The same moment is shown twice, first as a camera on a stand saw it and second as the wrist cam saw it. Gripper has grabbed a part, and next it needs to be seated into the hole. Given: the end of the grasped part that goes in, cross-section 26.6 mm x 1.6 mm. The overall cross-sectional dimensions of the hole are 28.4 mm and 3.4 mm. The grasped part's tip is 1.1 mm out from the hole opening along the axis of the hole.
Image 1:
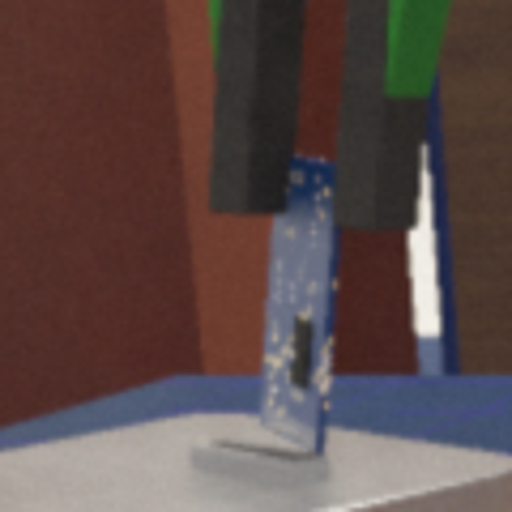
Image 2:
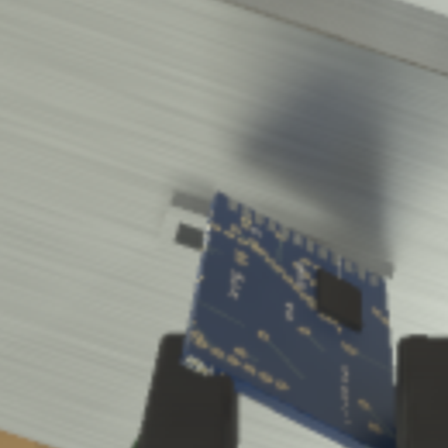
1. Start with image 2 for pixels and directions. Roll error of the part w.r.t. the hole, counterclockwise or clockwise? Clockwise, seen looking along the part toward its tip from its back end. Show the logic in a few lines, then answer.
Across its tip, its midline runs from (214, 194) to (382, 284)
Matched to the hole, that would run from (206, 212) to (391, 266)
So it's rolled about 12° clockwise
Answer: Clockwise
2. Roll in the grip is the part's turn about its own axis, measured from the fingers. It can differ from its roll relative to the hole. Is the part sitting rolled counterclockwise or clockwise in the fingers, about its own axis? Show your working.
Across its tip, its midline runs from (214, 194) to (382, 284)
Square in the fingers, that would run from (202, 239) to (396, 240)
So it's rolled about 30° clockwise
Answer: Clockwise
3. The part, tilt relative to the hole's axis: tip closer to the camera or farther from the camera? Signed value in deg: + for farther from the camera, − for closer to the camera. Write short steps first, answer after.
Tip at (299, 239)
30 mm back along its center line: (295, 340)
If it were straight, that would be at (265, 361)
The difference has a component of 27.2 px closer to the camera
At about 7.07 px/mm, that's 27.2 / 7.07 = 3.8 mm
Its back end leans asin(3.8 / 30) = 7° that way, so its tip points farther from the camera
Answer: 7
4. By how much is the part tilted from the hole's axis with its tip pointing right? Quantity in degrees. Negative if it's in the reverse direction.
-5
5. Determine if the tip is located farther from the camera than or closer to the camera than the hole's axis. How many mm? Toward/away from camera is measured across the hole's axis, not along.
Closer, 5.6 mm
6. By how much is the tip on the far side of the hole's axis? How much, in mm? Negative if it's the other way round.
-5.6
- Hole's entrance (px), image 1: (256, 450)
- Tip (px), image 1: (291, 439)
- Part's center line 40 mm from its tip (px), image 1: (307, 203)
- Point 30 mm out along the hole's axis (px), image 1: (239, 275)
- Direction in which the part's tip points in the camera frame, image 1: [-0.06, 0.97, 0.24]
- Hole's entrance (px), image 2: (273, 264)
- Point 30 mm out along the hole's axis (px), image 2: (235, 387)
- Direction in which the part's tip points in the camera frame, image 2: [0.01, -0.31, 0.95]
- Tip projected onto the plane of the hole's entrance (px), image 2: (300, 236)
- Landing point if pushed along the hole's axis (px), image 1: (291, 445)
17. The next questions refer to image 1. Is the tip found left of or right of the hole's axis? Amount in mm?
Right, 6.1 mm
